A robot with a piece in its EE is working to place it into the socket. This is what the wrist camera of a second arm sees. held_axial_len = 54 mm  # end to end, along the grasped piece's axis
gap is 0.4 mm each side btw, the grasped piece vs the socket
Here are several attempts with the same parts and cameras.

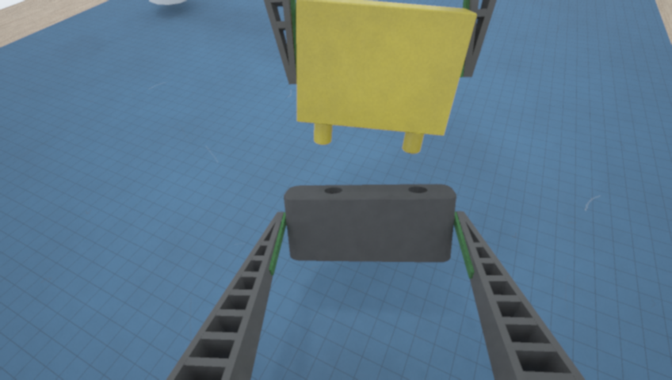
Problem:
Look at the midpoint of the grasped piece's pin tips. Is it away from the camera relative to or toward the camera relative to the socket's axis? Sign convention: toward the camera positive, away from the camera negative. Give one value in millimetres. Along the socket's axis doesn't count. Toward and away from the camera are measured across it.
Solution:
+1.0

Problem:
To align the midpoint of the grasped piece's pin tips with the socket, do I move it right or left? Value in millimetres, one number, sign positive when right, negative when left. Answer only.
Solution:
+3.6

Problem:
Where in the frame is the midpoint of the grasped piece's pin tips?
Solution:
[366, 145]

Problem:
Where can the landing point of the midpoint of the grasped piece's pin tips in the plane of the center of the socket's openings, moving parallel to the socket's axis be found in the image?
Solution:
[367, 190]

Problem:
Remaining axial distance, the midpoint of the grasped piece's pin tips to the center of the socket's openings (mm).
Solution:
20.9 mm

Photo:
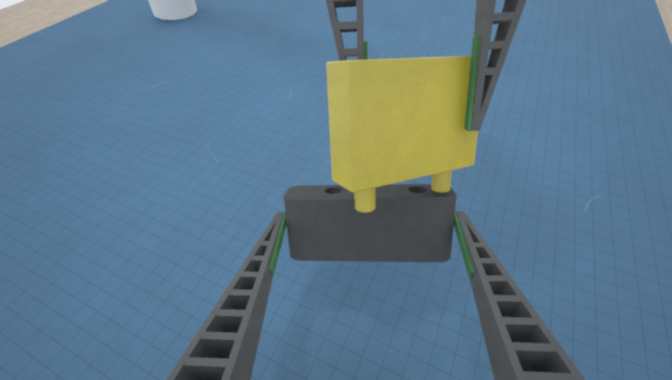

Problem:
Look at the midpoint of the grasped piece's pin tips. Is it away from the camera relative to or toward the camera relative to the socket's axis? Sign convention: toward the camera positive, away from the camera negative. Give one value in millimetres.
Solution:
+13.3

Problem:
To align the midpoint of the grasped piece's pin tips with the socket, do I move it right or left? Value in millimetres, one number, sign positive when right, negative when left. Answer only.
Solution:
-13.0

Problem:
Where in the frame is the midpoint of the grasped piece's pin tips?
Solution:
[405, 198]

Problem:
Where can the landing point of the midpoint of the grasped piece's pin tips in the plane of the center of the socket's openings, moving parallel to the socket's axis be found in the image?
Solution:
[404, 201]

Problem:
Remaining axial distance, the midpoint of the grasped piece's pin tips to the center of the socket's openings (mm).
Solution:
1.3 mm

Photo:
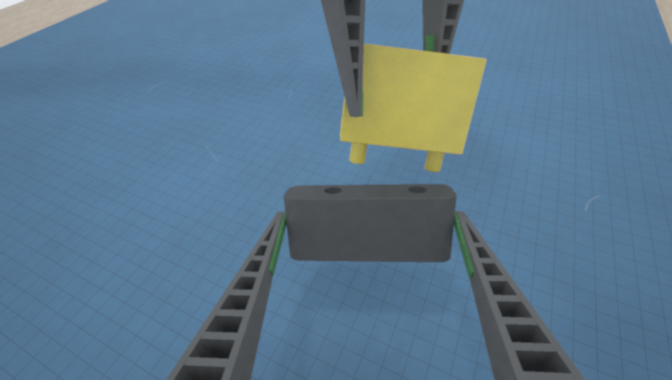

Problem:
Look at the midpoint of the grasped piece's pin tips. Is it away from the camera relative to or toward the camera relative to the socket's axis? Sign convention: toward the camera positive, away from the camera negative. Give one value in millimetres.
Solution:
-20.0

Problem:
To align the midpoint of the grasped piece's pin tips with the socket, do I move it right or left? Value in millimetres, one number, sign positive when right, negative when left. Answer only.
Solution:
-9.2

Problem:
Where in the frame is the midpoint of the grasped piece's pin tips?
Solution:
[394, 166]

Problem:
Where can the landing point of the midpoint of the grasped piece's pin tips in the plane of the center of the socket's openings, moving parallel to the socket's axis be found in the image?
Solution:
[394, 176]

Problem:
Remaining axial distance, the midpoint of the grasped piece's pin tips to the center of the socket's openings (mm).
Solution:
5.4 mm
